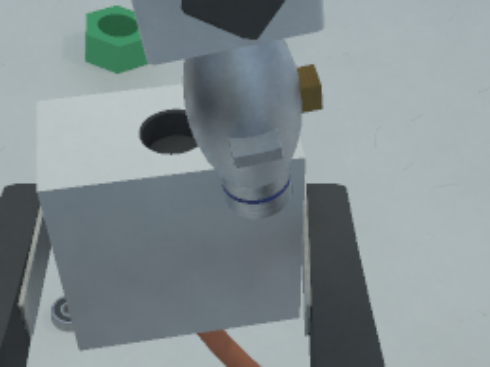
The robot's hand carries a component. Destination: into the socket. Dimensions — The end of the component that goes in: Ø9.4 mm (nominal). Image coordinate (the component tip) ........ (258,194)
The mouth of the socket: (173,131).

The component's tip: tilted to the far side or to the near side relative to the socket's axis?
Far side

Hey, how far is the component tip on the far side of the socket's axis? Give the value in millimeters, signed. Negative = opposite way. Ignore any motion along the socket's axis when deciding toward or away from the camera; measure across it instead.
-18
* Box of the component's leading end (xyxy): [227, 170, 290, 218]
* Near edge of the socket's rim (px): (173,152)
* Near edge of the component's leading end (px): (261,218)
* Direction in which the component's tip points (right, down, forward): [0.10, 0.64, 0.76]
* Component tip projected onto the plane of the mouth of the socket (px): (259,210)
